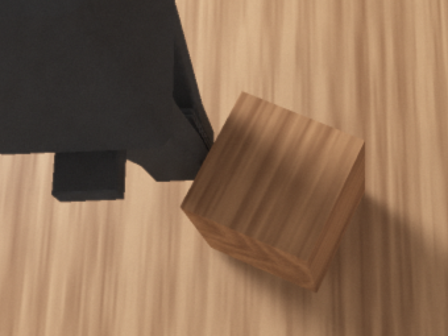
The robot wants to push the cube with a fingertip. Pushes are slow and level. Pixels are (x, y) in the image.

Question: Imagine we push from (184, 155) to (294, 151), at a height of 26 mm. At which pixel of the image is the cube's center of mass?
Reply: (281, 198)

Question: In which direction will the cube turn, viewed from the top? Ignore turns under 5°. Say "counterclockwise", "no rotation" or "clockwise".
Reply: clockwise
